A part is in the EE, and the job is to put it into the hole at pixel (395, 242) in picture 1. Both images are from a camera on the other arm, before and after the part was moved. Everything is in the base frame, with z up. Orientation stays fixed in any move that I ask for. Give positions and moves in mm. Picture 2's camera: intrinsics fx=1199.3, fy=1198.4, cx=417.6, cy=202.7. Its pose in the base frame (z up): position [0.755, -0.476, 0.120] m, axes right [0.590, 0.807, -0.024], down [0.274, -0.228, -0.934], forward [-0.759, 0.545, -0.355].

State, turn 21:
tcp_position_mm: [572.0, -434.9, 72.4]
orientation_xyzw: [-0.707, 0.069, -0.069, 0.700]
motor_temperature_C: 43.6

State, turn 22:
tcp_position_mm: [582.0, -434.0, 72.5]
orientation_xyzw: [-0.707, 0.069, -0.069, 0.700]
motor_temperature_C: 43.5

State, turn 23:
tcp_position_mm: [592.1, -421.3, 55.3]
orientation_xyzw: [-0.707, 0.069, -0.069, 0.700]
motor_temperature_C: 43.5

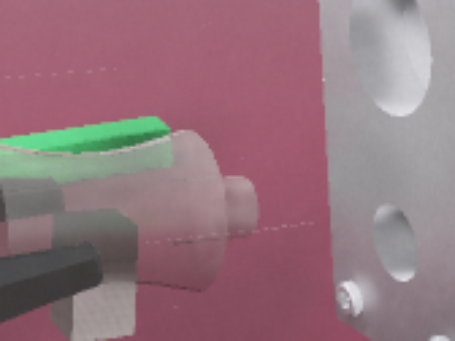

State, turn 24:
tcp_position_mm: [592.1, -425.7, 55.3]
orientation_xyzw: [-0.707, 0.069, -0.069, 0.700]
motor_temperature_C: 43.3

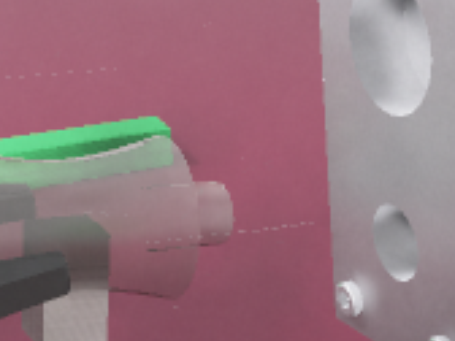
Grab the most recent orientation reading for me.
[-0.707, 0.069, -0.069, 0.700]
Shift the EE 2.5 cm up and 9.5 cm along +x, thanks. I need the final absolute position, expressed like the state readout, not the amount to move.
[687.1, -425.7, 80.3]
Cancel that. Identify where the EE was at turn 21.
[572.0, -434.9, 72.4]
